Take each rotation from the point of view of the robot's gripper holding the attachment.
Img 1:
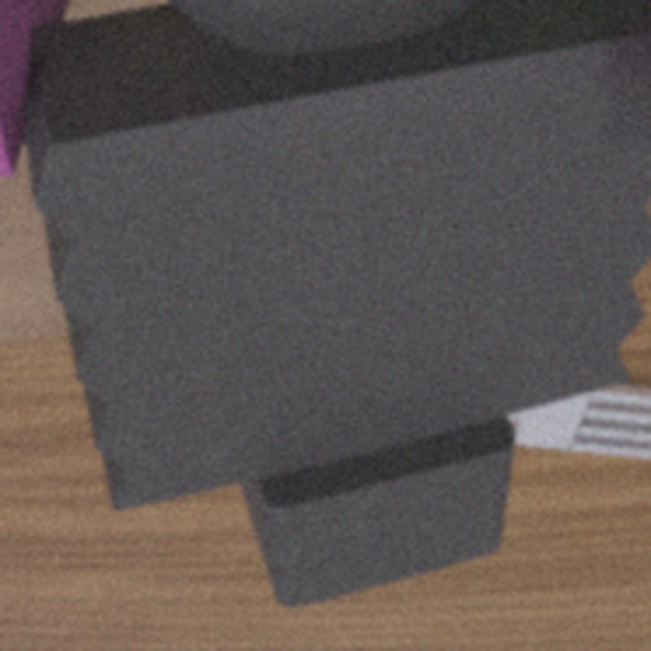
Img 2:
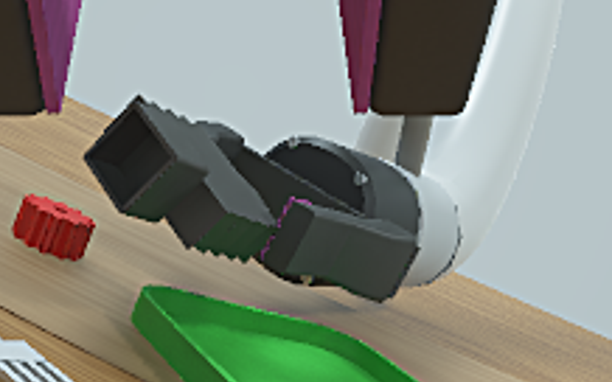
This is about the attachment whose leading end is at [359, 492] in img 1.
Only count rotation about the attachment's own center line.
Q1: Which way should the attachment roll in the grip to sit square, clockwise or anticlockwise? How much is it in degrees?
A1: Clockwise, 18 degrees

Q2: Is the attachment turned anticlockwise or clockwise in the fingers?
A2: Anticlockwise
